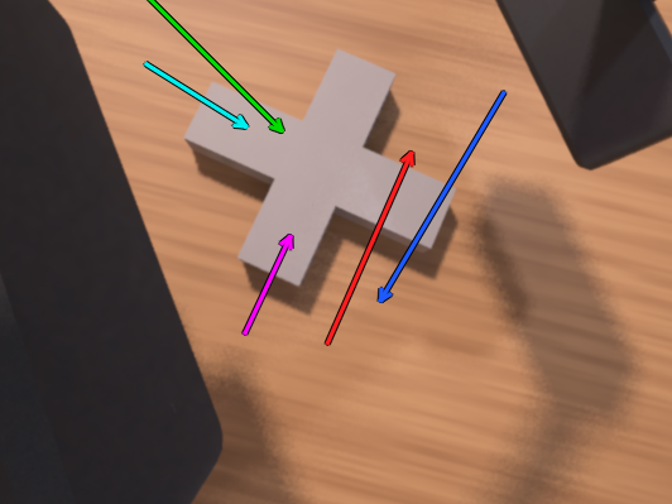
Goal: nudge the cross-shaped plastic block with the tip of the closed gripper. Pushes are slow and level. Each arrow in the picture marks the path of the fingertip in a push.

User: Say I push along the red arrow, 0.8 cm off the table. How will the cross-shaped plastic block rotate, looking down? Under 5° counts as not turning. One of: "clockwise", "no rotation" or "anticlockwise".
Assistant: anticlockwise
